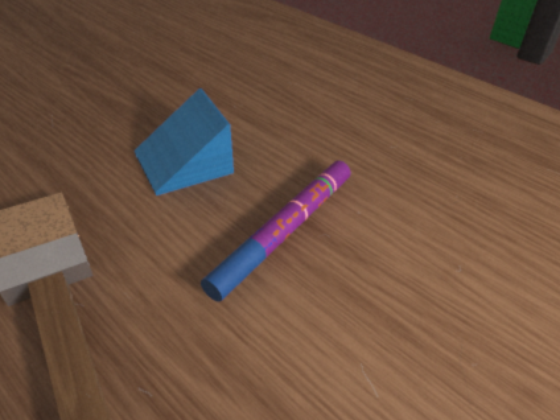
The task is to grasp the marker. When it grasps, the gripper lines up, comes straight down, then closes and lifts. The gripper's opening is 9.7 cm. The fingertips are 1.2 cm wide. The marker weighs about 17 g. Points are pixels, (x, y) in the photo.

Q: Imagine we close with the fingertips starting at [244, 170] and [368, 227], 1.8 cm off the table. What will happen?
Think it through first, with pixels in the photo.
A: Way in: clear.
Between the pads: nothing. They close 0.2 cm short of it.
Answer: The fingers miss it, and close on air.
